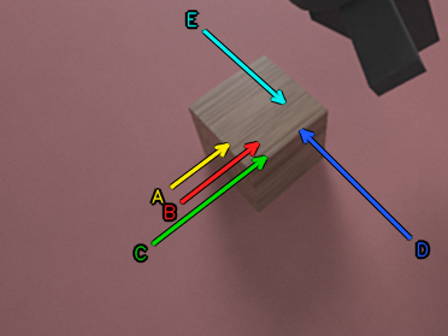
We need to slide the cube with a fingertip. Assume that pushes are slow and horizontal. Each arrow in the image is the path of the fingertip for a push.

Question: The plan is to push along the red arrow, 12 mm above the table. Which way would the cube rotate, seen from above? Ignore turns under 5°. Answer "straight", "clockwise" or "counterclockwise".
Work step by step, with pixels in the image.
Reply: The push goes from (182, 201) to (256, 144).
In the image, it goes mostly right.
The center of mass is at (261, 133). Projected to the push's height, it's at (262, 140).
The push's line passes through the center of mass.
Pushing right, through the center of mass, slides it with almost no turn.
Answer: straight
